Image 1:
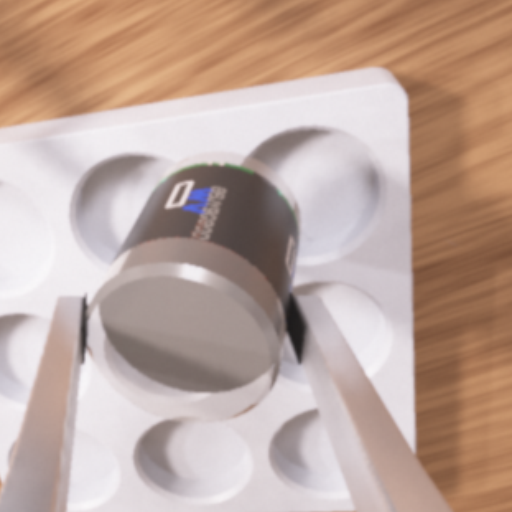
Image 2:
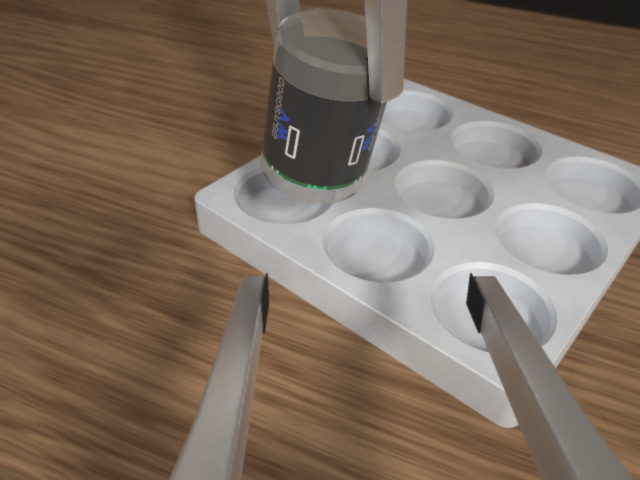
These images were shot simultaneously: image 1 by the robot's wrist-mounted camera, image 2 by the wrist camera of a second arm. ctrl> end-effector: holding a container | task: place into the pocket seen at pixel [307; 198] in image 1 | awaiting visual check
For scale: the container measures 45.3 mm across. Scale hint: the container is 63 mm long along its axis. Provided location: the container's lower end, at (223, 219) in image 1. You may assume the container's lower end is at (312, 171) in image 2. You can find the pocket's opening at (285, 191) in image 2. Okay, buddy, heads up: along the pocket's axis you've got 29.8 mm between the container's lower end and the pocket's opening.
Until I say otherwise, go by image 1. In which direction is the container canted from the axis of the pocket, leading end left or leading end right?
right

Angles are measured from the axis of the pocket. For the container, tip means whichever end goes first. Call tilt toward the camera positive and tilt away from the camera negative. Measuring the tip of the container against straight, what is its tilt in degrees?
+2°

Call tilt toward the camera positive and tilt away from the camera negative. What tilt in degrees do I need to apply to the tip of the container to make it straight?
-2°

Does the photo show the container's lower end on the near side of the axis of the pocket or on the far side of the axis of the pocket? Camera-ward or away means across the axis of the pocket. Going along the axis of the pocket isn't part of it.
near side

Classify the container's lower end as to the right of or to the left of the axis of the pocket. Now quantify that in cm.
left, 2.63 cm

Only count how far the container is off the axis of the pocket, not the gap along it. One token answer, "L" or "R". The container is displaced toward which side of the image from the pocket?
L
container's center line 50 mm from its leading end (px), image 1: (188, 319)
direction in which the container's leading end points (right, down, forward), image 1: [0.27, -0.51, 0.81]
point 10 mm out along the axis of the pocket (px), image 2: (284, 175)
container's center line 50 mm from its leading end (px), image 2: (333, 67)
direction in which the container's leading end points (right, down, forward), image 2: [-0.17, 0.69, 0.71]
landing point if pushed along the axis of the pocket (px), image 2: (311, 224)
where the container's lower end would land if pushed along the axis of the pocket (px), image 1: (224, 180)

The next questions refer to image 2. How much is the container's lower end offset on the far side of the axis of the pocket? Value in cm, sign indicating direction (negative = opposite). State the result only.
-2.51
